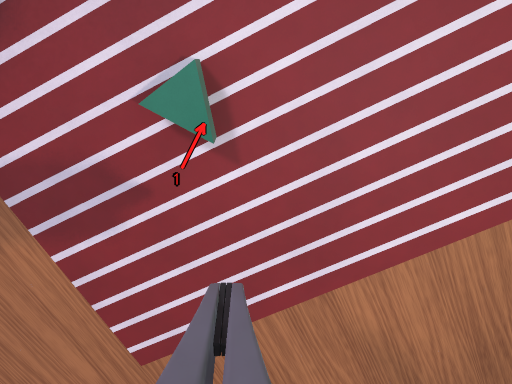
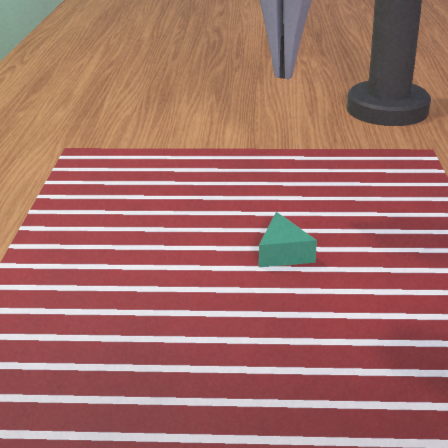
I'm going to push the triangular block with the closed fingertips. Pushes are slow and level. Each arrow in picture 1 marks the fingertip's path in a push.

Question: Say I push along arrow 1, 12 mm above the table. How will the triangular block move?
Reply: It slides, and turns counterclockwise by about 20° (seen from above).
